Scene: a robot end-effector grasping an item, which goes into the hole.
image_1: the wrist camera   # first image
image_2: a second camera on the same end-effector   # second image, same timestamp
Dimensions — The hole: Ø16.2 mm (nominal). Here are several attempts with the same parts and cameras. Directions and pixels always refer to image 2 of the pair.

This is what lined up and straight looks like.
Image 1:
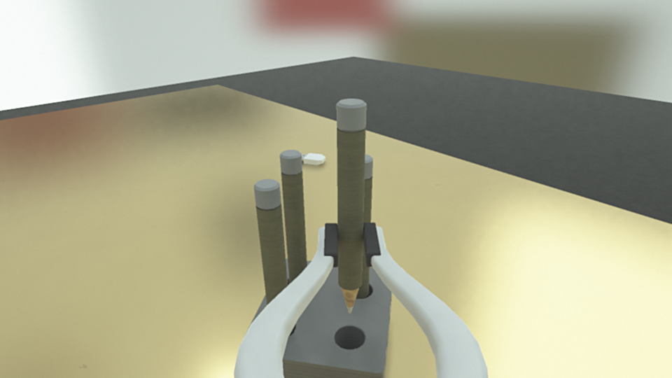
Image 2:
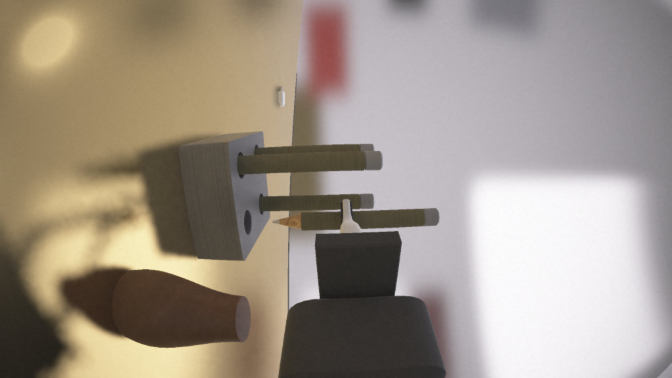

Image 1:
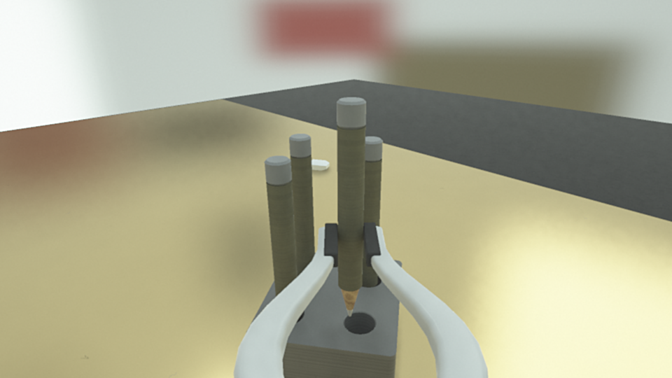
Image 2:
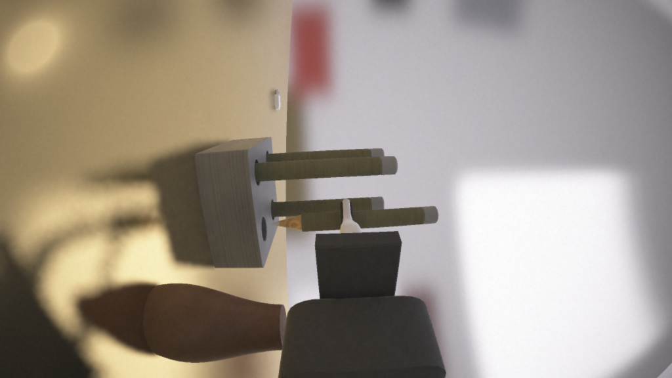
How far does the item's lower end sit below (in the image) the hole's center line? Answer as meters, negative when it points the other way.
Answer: -0.0031
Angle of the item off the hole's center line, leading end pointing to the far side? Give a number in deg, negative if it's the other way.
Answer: 0.2
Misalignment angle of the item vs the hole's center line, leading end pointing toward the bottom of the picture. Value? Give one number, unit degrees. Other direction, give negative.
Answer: -0.3
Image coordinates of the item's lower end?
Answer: [272, 223]
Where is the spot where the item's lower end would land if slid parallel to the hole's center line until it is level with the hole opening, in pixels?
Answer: [262, 224]
